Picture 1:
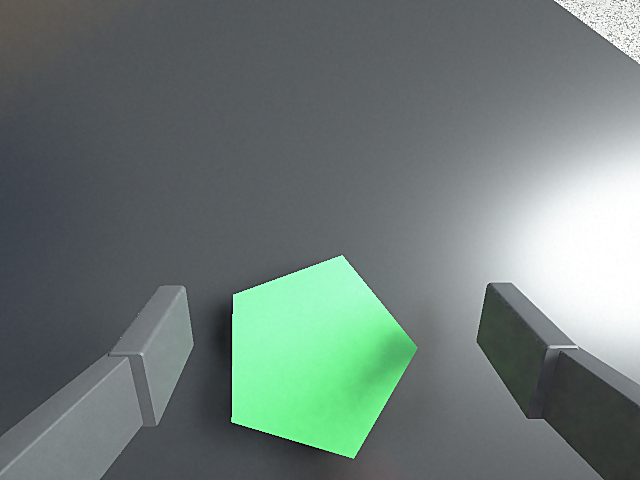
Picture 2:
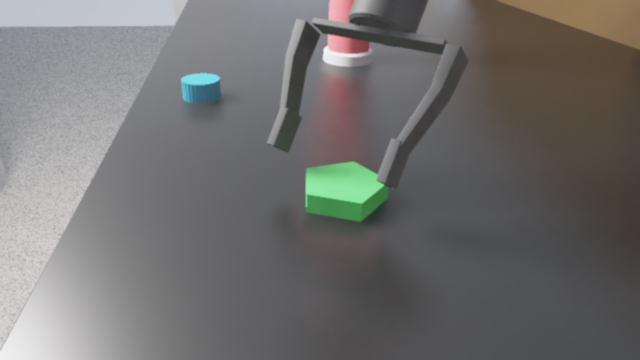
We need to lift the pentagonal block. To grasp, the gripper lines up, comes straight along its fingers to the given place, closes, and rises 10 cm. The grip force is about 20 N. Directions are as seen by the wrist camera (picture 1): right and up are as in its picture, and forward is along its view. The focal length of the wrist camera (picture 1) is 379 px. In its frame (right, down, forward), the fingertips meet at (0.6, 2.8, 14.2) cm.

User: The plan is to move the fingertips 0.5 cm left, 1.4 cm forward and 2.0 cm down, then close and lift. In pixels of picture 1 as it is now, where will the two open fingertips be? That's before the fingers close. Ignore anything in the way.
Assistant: (188, 357) and (453, 354)

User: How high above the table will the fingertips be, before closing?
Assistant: 2.0 cm

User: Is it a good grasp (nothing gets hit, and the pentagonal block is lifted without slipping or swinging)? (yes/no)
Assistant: no
